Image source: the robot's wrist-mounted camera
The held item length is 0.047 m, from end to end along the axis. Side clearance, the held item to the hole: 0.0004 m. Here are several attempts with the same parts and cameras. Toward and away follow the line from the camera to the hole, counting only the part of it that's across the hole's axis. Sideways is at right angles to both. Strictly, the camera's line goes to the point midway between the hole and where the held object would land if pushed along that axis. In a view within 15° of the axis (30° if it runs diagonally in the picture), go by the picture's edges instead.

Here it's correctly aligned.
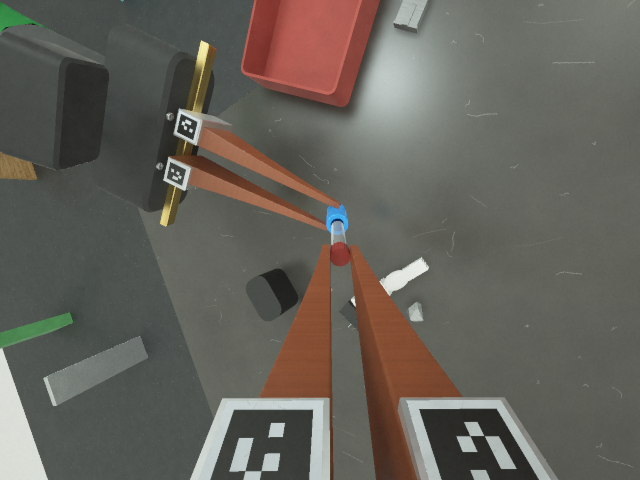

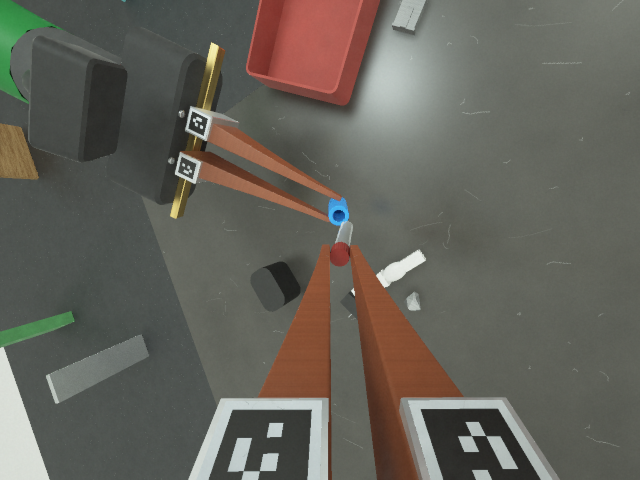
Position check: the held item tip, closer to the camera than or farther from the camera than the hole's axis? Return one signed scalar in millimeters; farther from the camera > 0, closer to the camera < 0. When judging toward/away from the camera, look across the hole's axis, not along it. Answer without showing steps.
2.8
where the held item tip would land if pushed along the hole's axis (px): (345, 218)
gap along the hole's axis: 16.1 mm

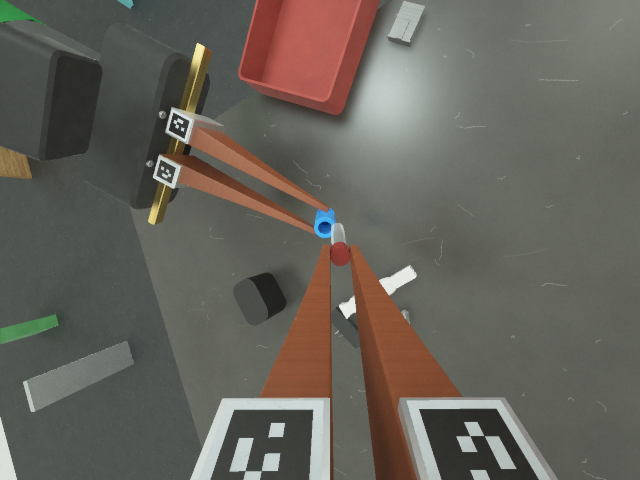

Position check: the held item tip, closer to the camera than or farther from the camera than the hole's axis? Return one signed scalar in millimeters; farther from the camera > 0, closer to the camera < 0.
-0.4
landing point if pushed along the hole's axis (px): (337, 227)
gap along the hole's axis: 2.6 mm

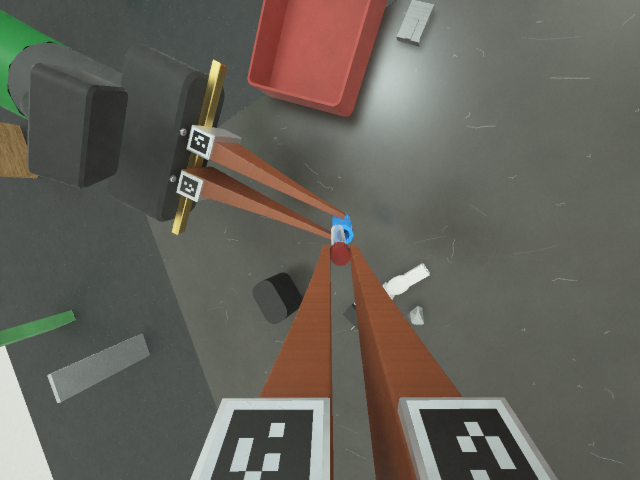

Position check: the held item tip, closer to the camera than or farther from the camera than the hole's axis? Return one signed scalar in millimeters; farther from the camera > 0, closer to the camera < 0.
-7.6
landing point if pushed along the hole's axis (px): (337, 225)
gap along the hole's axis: 8.2 mm

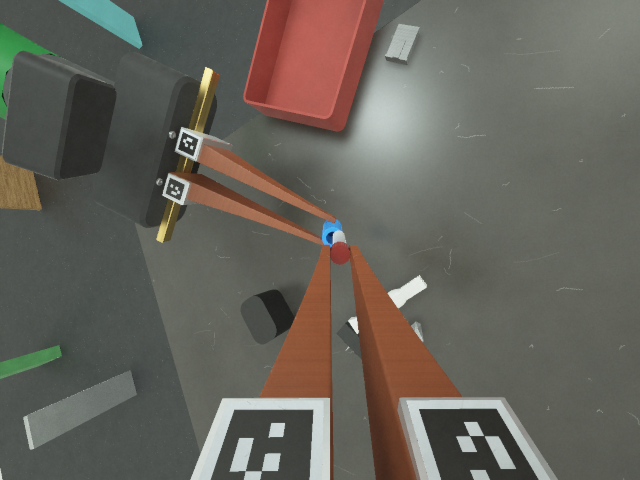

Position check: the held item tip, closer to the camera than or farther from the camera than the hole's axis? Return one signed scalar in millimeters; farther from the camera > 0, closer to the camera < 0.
-1.2
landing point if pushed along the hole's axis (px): (338, 236)
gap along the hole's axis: 0.4 mm

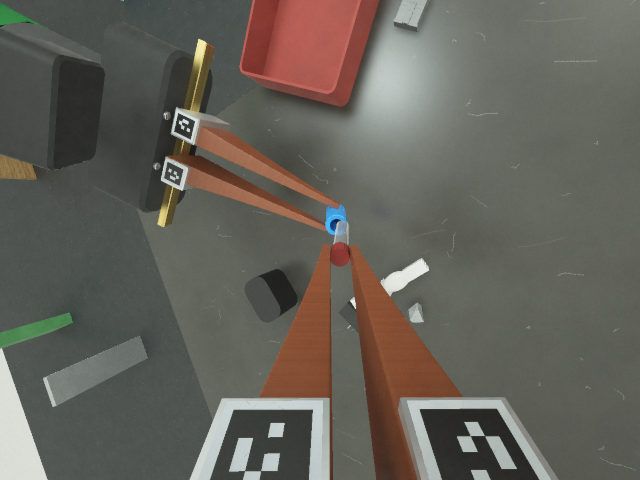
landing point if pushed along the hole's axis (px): (342, 225)
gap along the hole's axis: 0.4 mm

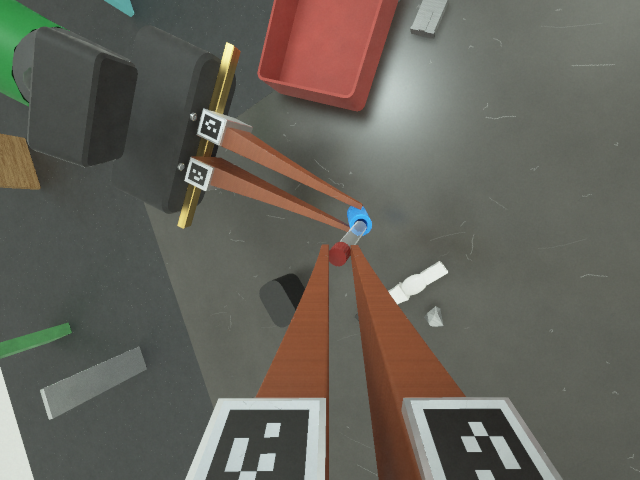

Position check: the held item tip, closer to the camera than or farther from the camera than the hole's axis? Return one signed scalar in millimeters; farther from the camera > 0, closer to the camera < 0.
-0.1
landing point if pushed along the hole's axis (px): (360, 225)
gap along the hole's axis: 2.0 mm

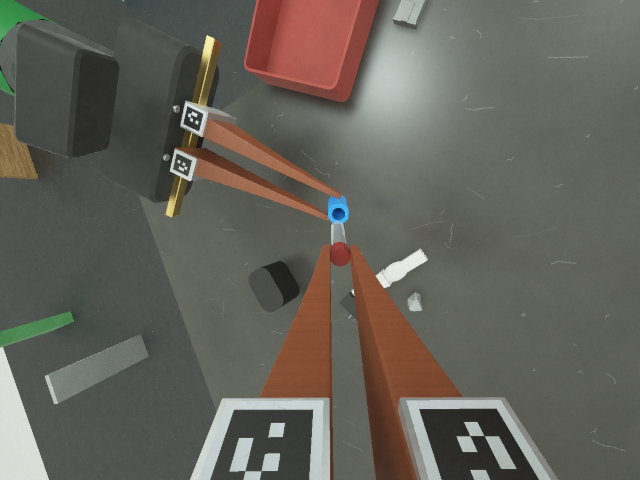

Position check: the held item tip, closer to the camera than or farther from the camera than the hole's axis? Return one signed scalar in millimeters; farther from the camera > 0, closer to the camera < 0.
4.8
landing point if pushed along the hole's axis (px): (337, 221)
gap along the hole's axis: 10.9 mm
